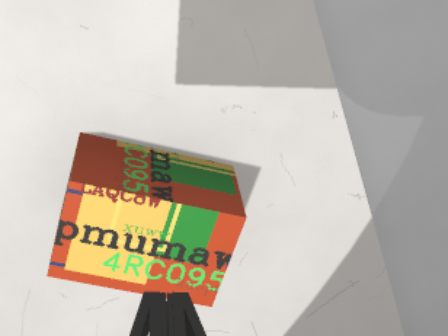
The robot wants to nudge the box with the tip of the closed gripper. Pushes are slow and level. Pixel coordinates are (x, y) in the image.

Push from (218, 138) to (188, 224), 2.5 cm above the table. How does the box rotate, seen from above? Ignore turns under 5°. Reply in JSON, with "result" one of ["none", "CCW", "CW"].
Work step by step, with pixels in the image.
In the image, it goes mostly down.
The center of mass is at (144, 218). Projected to the push's height, it's at (144, 223).
The push's line passes right of the center of mass.
Pushing down, right of the center of mass, turns it clockwise.
Answer: {"result": "CW"}
